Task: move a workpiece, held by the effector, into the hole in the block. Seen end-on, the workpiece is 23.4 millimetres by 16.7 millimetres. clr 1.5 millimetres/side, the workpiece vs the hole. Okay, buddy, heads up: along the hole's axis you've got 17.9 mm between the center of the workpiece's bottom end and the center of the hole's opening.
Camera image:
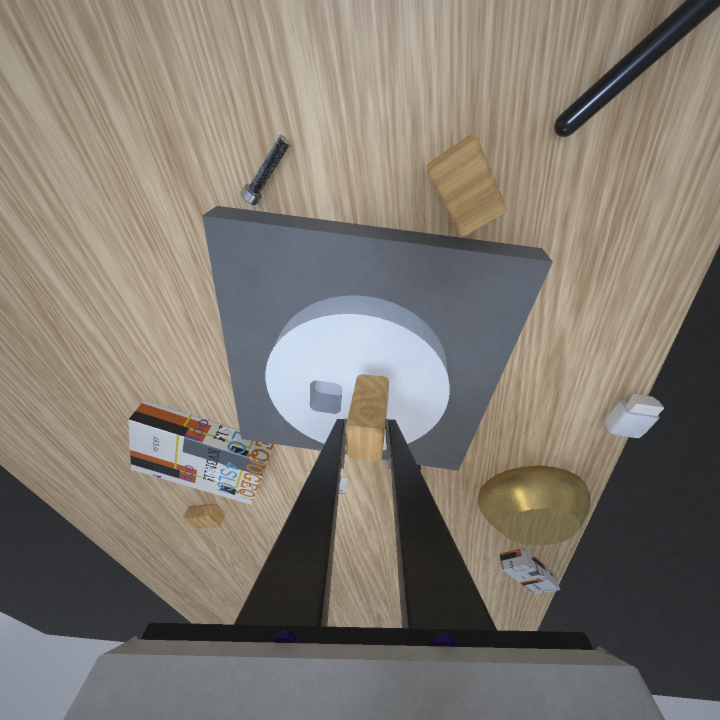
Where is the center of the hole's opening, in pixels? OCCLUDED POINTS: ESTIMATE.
(325, 397)
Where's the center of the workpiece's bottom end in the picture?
(372, 390)
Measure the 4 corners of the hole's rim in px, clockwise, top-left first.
(309, 379), (343, 384), (340, 414), (309, 410)
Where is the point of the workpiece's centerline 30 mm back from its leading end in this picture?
(365, 437)
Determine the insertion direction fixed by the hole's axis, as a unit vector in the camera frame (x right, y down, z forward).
[0.11, -0.62, 0.78]
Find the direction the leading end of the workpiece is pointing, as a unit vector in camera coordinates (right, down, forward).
[0.14, -0.64, 0.75]
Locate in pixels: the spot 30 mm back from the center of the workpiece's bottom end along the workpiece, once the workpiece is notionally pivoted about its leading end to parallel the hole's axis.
(367, 435)
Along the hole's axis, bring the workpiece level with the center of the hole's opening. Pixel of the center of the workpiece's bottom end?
(375, 368)
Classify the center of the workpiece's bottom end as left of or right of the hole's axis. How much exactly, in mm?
right, 25 mm
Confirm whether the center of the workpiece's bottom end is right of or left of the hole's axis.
right
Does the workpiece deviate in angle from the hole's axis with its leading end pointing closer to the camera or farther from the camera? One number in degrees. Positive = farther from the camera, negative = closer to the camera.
-2
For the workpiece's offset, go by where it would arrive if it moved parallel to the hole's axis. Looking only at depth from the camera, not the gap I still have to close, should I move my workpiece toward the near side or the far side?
Toward the far side.
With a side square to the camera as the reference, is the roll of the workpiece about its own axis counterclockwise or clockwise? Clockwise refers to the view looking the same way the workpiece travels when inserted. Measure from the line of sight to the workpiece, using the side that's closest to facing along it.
counterclockwise
